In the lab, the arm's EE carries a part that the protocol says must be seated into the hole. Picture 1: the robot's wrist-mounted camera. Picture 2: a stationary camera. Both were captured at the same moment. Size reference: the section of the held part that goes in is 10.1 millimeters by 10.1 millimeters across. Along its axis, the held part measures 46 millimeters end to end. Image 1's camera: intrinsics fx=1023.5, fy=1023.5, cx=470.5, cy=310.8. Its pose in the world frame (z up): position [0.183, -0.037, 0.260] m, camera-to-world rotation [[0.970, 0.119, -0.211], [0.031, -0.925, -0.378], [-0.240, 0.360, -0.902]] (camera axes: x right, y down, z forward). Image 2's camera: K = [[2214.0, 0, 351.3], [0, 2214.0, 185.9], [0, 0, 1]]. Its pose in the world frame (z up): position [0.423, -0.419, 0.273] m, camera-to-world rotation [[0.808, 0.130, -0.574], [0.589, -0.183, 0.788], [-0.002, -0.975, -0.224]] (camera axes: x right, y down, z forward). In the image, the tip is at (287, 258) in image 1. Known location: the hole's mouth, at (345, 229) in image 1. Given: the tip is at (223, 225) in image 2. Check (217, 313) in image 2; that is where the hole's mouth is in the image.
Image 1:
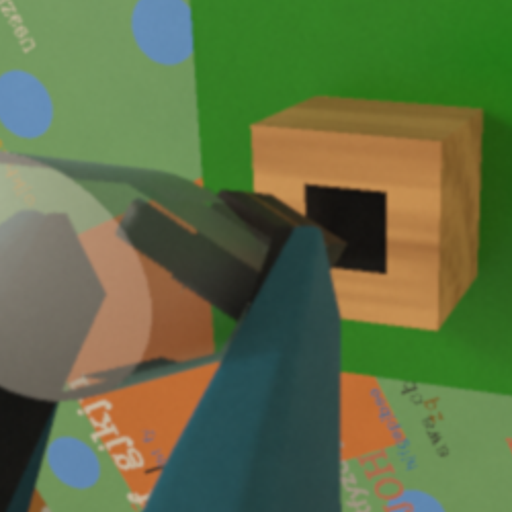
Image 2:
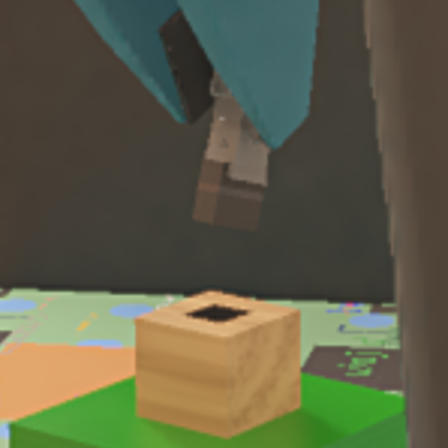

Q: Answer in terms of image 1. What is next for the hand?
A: Tilt the part's tail end 17 degrees toward the bottom of the picture, pivoting on its tip. Twist it 26 degrees anticlockwise, as seen from its tail end. Shift the part 2 mm toward the bottom of the picture. Then guide it straight in.
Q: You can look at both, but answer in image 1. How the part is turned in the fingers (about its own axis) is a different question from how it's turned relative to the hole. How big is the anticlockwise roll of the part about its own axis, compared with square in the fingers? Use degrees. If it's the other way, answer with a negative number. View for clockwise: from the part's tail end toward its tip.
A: -29
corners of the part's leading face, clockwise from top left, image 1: (273, 197), (345, 244), (301, 319), (231, 271)
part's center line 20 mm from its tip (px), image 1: (203, 263)
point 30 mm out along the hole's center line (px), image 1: (240, 316)
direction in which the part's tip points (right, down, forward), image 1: [0.20, -0.08, 0.98]
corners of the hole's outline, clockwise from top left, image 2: (180, 315), (214, 303), (254, 311), (221, 324)
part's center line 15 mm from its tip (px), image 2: (237, 154)
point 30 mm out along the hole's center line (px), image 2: (215, 173)
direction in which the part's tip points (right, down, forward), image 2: [-0.18, 0.98, -0.01]
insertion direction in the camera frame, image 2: [0.00, 0.97, 0.22]
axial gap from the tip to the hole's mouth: 18 mm
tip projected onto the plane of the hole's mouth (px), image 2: (225, 311)
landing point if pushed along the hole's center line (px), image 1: (346, 212)
